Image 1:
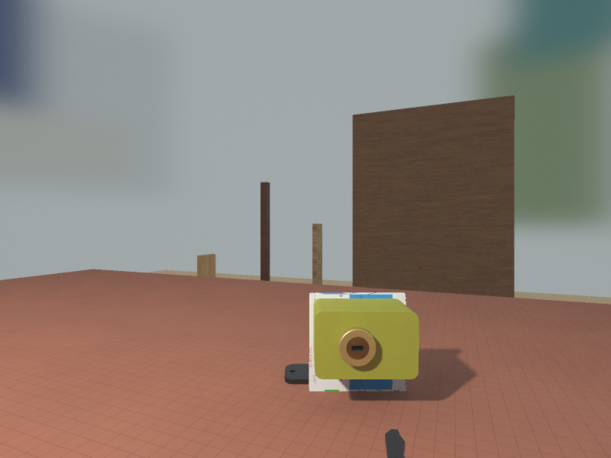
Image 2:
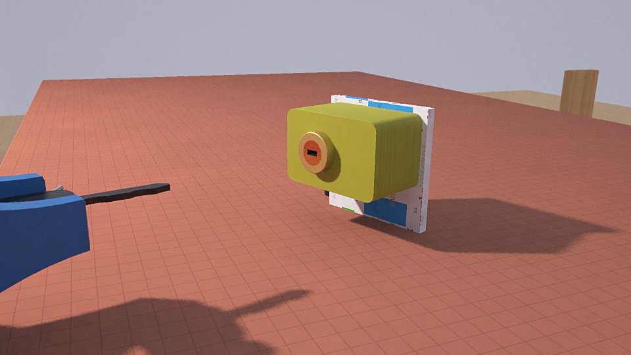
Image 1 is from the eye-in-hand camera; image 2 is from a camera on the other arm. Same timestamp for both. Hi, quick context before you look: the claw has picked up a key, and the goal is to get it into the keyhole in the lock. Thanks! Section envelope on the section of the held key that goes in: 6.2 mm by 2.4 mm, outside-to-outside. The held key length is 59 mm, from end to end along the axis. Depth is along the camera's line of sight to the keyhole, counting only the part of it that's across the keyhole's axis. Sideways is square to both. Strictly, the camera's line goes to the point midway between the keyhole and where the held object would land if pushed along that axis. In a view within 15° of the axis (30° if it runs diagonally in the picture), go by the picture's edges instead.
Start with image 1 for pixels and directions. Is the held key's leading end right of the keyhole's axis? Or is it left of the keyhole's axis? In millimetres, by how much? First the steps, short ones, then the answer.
Leading end at [394, 432], keyhole at [357, 348]
Gap along the axis ≈ 76.4 mm
Pushed straight in, it lands at [358, 348]
Its miss has a component of 0.9 px right
Scale that way ≈ 1.89 px/mm
Offset = 0.9 / 1.89 = 0.5 mm
So: 0.5 mm right
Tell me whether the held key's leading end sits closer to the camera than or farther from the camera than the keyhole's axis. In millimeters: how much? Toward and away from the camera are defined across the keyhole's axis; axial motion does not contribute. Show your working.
Image 1: leading end at [394, 432], keyhole at [357, 348]
Image 2: leading end at [169, 186], keyhole at [312, 153]
Let g be the gap along the axis, d the offset away from image 1's camera, and s the offset to the right in image 1
s ≈ 0.5 mm
In image 1 it looks 27.1 mm out along the axis: 0.35 g + 0.94 d = 27.1
In image 2 it looks 55.1 mm out along the axis: 0.73 g - 0.05 d - 0.69 s = 55.1
Solving: g = 76.0 mm, d = 0.5 mm
So: 0.5 mm farther
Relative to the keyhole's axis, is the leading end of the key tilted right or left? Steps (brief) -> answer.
Leading end at [394, 432]
10 mm back along its center line: [397, 453]
If it were straight, that would be at [403, 453]
The difference has a component of 4.9 px left
At about 3.51 px/mm, that's 4.9 / 3.51 = 1.4 mm
Its tail end leans asin(1.4 / 10) = 8° that way, so its leading end points right
So: Right
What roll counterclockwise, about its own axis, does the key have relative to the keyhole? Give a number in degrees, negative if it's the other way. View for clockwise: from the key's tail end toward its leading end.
0
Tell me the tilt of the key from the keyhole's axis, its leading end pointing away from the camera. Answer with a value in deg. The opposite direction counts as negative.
4
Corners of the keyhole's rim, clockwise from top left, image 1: [351, 345], [363, 345], [363, 350], [351, 350]
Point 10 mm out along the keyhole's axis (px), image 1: [360, 355]
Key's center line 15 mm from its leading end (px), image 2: [129, 193]
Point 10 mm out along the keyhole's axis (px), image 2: [296, 156]
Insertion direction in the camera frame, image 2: [0.70, -0.19, 0.68]
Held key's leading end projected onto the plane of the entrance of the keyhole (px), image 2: [313, 153]
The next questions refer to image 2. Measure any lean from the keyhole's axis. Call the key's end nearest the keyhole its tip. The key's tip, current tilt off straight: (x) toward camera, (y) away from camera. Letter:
x
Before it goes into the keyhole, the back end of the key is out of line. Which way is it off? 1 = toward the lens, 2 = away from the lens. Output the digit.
2
